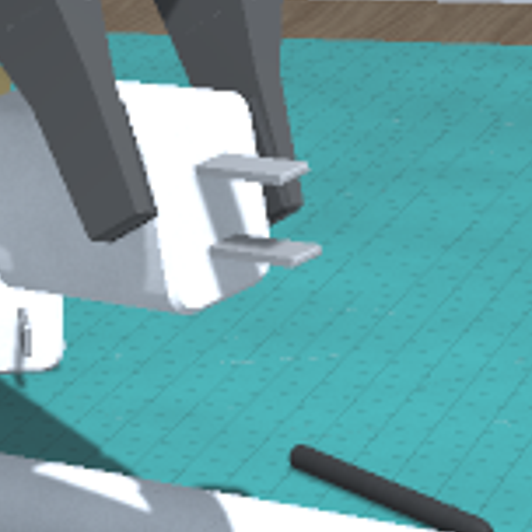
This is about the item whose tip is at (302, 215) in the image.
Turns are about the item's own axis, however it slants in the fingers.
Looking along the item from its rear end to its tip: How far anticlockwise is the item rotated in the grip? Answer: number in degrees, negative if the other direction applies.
-16.2
